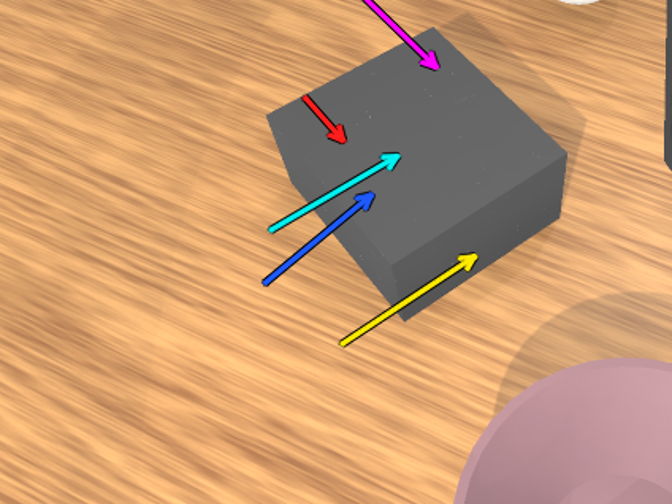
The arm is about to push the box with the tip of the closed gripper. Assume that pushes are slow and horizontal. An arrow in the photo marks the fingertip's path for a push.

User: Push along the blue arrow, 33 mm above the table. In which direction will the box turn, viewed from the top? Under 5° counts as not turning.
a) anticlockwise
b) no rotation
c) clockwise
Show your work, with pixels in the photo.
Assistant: The push goes from (265, 282) to (371, 195).
In the photo, it goes mostly right.
The center of mass is at (419, 168). Projected to the push's height, it's at (417, 156).
The push's line passes through the center of mass.
Pushing right, through the center of mass, slides it with almost no turn.
Answer: b
